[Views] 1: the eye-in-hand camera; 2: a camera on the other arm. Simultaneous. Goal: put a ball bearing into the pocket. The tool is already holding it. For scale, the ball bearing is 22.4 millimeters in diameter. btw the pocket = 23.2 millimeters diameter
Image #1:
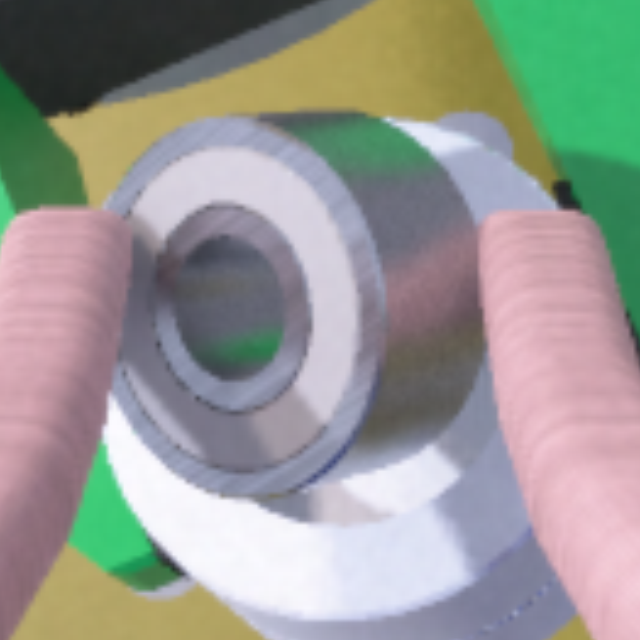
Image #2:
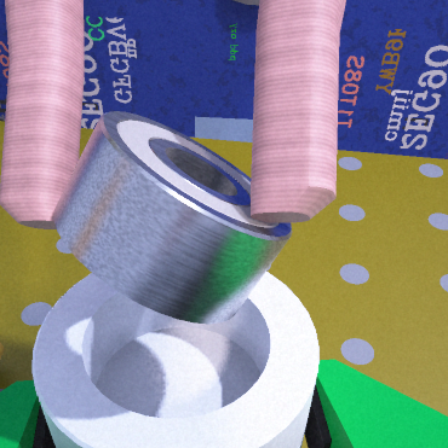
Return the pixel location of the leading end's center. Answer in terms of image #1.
[339, 289]

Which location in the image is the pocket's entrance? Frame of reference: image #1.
[346, 354]

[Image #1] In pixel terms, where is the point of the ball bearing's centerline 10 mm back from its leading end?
[237, 306]

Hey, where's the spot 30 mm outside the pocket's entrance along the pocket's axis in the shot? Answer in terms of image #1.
[231, 187]

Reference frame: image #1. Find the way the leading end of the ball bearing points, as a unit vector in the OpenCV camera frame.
[0.60, 0.02, 0.80]

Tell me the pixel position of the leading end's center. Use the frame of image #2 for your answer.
[151, 254]

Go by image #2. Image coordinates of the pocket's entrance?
[176, 338]

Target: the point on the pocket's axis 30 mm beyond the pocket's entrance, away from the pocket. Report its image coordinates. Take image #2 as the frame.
[163, 112]

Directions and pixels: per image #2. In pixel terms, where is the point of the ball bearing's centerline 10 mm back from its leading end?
[198, 177]

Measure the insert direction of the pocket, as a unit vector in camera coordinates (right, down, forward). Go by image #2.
[-0.01, 0.72, 0.69]

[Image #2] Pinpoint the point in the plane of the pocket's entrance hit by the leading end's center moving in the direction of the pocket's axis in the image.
[159, 333]

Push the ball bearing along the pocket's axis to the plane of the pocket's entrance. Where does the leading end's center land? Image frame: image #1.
[381, 354]

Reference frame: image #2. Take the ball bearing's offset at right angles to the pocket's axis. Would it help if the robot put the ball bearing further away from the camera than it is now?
No

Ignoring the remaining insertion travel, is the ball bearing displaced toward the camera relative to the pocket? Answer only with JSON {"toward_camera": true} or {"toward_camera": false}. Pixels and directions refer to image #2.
{"toward_camera": false}

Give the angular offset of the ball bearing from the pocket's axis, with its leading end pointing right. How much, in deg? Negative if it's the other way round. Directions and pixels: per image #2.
-32

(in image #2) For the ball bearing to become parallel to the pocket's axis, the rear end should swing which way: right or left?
left

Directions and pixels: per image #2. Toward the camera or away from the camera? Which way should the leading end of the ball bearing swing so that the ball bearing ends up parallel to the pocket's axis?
away

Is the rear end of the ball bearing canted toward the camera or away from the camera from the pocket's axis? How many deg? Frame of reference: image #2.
away, 13 deg

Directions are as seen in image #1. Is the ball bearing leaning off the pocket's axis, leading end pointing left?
no
